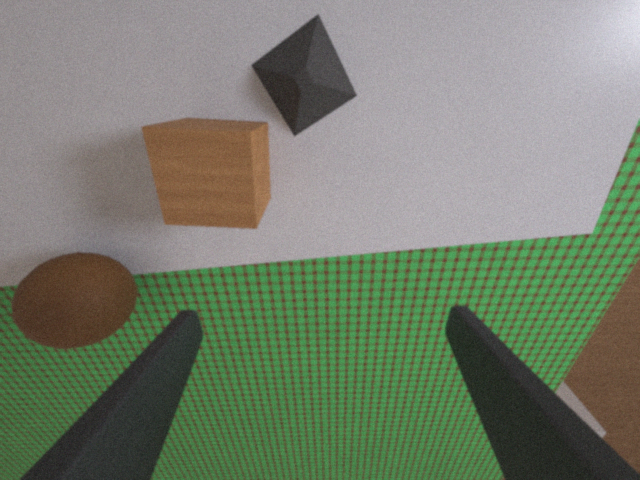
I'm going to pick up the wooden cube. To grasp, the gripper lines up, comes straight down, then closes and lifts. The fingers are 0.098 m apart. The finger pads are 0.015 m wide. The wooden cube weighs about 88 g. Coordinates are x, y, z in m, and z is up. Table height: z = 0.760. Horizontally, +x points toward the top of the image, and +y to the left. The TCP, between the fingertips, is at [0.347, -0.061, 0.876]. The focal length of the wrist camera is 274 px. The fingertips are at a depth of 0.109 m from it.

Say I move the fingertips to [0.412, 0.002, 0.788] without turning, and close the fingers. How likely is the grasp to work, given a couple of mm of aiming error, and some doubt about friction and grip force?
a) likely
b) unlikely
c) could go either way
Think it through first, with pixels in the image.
Open fingertips: [124, 123] and [296, 120]
Their height above the table: 0.028 m
Way in: clear.
The fingers overlap it by 0.025 m from their tips.
Width at the pads: 0.052 m
Once gripped, the pads press on it head-on.
Weight: about 88 g
Center of mass: [219, 169], 0.025 m horizontally from the middle of where it's gripped
The pads can hold that.
Answer: a

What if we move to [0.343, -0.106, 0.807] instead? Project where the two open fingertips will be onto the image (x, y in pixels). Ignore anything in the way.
[315, 245] and [473, 243]

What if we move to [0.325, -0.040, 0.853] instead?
[185, 321] and [377, 318]

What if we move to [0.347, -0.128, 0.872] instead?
[367, 315] and [608, 311]

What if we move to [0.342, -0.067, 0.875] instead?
[220, 330] and [459, 326]

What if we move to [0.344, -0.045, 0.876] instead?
[162, 328] and [405, 324]

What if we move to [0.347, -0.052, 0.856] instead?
[198, 290] and [410, 286]

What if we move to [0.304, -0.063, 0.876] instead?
[224, 390] and [432, 388]
